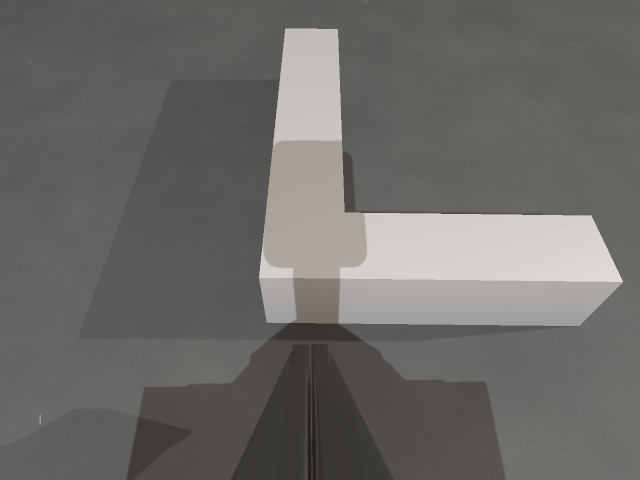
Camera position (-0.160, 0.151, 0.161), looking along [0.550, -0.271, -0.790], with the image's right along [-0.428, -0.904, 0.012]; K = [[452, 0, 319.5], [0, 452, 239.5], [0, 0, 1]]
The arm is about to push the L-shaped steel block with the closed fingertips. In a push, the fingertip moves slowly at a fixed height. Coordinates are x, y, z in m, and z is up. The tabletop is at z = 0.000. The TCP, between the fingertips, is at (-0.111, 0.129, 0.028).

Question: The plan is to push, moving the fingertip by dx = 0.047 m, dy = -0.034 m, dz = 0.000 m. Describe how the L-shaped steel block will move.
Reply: It slides along with almost no turn.
